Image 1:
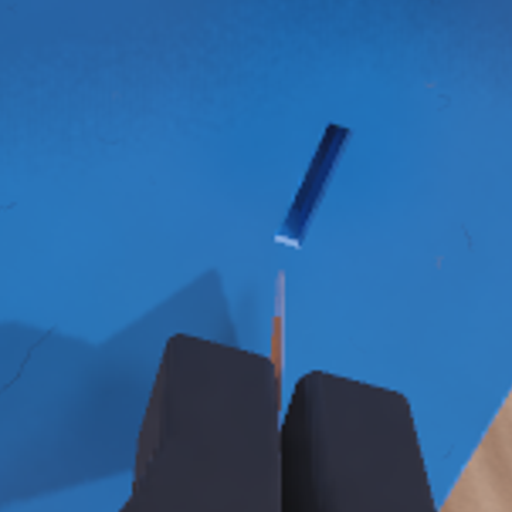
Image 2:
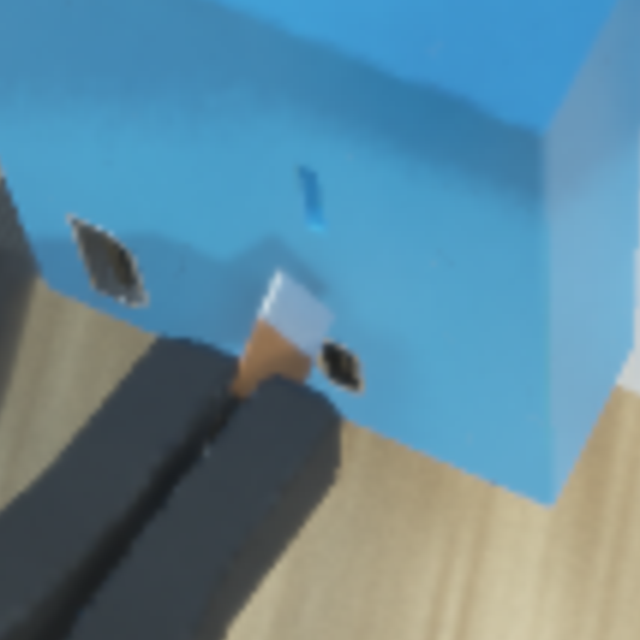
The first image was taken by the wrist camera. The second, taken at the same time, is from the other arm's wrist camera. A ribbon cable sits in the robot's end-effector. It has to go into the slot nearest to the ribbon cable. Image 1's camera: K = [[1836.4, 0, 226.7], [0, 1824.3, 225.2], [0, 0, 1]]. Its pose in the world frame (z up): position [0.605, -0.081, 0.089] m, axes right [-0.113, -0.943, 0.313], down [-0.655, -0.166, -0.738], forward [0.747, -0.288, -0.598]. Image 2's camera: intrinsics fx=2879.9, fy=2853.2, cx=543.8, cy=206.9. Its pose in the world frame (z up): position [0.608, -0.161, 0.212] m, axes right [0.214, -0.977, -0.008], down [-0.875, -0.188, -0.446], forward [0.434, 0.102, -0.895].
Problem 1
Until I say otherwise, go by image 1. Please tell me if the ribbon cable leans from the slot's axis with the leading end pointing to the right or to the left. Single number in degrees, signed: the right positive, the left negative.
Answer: -2

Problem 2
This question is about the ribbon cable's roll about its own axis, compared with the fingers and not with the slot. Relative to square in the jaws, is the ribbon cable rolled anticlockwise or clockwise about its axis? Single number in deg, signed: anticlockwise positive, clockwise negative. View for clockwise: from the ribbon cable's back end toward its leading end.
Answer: 15

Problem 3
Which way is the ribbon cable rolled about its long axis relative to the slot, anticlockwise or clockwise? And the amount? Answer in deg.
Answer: 19° anticlockwise

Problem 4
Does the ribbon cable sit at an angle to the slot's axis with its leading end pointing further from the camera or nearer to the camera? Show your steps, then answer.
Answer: Leading end at [281, 314]
10 mm back along its center line: [271, 431]
If it were straight, that would be at [269, 413]
The difference has a component of 18.9 px further from the camera
At about 11.3 px/mm, that's 18.9 / 11.3 = 1.7 mm
Its back end leans asin(1.7 / 10) = 10° that way, so its leading end points nearer to the camera
So: Nearer

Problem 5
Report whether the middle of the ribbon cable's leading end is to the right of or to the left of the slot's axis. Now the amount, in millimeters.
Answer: 1.1 mm left

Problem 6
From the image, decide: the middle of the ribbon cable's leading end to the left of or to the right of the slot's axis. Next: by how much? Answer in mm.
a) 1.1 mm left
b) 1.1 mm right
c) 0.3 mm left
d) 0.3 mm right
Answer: a

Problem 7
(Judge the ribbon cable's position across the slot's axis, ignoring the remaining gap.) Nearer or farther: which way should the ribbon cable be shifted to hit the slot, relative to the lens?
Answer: Nearer

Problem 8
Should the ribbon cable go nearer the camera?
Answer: Yes
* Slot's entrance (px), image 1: [312, 186]
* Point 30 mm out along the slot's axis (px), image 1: [276, 507]
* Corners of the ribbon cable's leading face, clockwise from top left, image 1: [277, 270], [284, 270], [284, 356], [278, 356]
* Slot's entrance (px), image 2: [310, 199]
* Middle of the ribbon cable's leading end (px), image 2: [307, 292]
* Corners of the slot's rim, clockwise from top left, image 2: [295, 165], [313, 172], [323, 232], [307, 225]
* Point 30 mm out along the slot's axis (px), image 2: [114, 539]
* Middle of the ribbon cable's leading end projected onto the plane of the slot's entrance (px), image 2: [330, 252]
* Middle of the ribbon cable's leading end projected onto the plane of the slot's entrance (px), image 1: [285, 279]

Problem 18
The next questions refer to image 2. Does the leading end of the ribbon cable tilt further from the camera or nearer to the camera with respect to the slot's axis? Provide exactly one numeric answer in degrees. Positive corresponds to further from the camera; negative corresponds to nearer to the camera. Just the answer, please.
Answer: -7
